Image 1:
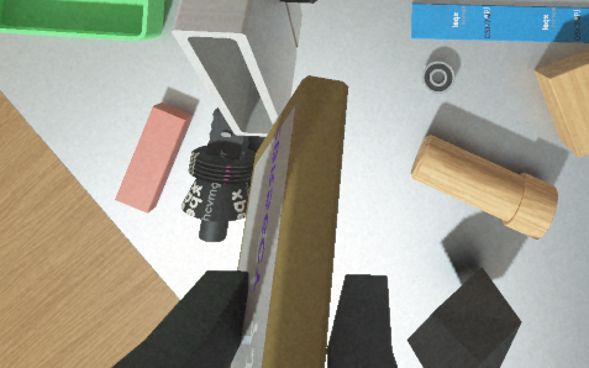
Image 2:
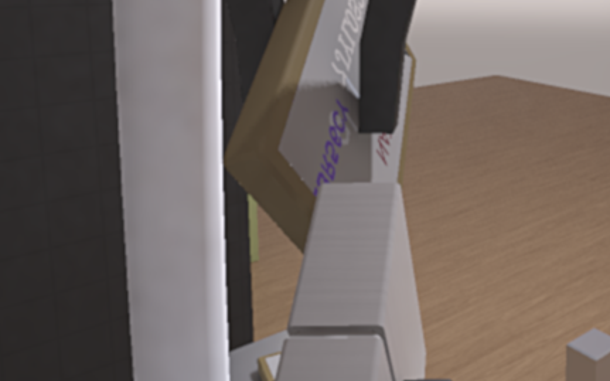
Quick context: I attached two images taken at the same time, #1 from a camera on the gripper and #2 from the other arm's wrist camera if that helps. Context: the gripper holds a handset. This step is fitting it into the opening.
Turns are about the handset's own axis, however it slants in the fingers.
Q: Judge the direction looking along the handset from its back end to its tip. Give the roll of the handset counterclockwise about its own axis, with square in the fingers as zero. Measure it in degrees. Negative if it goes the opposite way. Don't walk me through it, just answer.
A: -21.9
